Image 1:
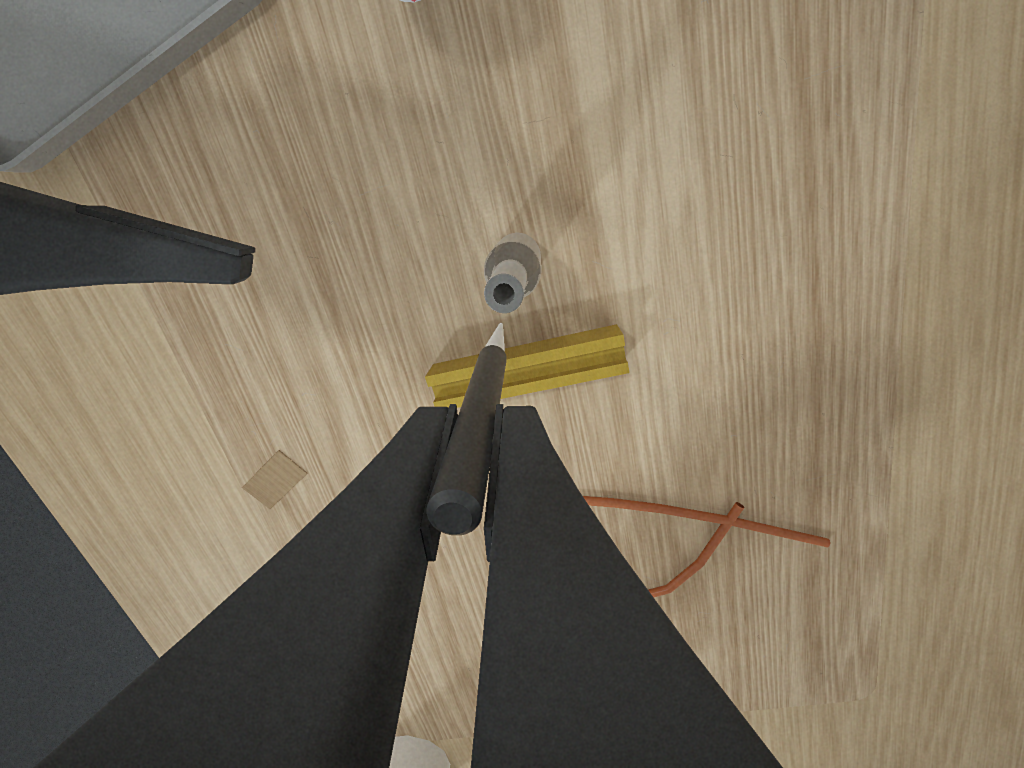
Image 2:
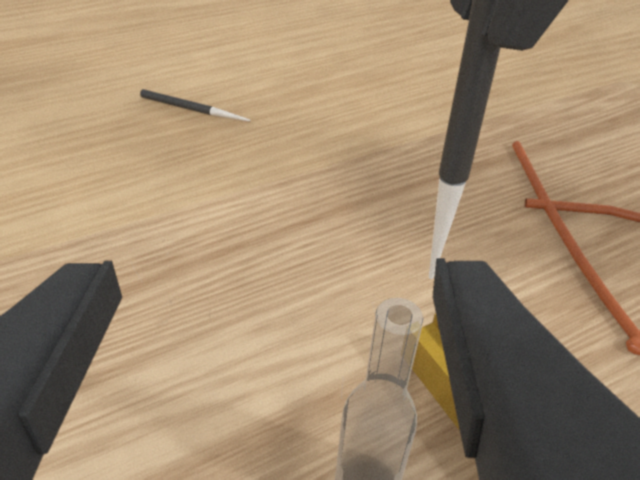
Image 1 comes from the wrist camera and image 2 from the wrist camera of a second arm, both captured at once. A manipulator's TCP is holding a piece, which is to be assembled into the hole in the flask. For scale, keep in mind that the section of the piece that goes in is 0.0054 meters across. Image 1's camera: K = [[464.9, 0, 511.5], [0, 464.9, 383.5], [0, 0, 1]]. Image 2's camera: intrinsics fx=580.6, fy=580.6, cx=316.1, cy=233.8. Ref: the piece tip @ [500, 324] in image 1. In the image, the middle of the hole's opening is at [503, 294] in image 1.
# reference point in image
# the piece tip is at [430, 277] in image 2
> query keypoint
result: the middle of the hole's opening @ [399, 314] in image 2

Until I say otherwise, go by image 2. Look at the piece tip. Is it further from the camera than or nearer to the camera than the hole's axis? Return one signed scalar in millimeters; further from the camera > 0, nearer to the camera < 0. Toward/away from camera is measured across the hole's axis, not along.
3.3
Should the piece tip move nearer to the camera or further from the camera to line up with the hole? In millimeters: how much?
Nearer, 3.3 mm
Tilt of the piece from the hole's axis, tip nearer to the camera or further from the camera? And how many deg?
Nearer, 0.6°
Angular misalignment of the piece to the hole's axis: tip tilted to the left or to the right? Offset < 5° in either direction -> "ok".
ok
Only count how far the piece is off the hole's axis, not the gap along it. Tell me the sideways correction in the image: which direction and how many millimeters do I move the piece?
Left, 5.4 mm
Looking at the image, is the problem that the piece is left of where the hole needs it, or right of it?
It's right of it.
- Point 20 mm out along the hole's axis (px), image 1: [498, 308]
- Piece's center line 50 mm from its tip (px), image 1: [483, 393]
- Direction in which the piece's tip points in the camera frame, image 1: [0.04, -0.37, 0.93]
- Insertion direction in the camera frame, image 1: [0.05, -0.37, 0.93]
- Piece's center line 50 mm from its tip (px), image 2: [473, 84]
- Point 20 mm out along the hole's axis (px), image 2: [410, 257]
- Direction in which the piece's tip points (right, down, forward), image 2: [-0.02, 0.75, 0.67]
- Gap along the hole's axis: 12.0 mm
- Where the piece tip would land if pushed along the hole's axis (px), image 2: [423, 310]
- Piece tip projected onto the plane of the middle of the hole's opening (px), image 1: [503, 314]
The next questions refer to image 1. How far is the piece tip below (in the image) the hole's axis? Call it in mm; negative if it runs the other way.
6.3
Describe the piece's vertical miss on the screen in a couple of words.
Too far down
